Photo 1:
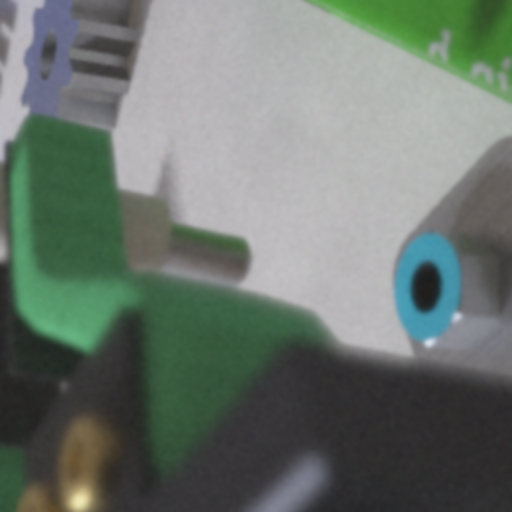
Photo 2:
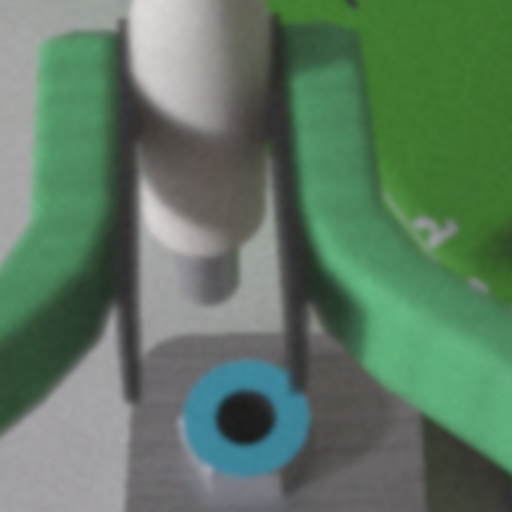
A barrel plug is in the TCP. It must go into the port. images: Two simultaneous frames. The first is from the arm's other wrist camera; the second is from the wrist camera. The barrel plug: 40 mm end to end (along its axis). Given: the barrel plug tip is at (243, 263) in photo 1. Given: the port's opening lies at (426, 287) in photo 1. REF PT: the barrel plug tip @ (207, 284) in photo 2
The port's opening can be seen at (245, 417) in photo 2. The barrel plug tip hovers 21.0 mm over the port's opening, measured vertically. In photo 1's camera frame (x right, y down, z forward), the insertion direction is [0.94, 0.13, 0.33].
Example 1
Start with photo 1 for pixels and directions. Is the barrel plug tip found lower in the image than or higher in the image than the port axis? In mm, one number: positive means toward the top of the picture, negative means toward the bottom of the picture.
+0.2
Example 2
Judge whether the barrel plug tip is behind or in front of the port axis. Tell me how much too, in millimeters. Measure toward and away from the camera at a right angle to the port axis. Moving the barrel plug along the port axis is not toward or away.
3.1 mm behind
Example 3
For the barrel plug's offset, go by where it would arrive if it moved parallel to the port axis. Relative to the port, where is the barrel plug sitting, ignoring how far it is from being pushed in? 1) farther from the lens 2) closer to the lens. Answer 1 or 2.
1
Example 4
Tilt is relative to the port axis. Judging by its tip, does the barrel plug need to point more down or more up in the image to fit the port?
up
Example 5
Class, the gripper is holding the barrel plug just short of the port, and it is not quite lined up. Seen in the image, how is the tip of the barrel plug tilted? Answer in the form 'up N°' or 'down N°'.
down 5.0°
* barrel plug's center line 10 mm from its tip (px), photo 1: (159, 245)
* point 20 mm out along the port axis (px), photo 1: (265, 268)
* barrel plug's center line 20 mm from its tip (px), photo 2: (203, 133)
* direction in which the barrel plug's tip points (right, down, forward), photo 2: [-0.01, 0.69, 0.72]
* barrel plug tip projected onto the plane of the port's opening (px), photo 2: (221, 397)
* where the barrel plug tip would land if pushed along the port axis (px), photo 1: (410, 283)
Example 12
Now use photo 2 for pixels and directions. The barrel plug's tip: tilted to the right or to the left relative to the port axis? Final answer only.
left
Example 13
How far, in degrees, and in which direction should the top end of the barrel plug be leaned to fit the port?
3.1° to the left
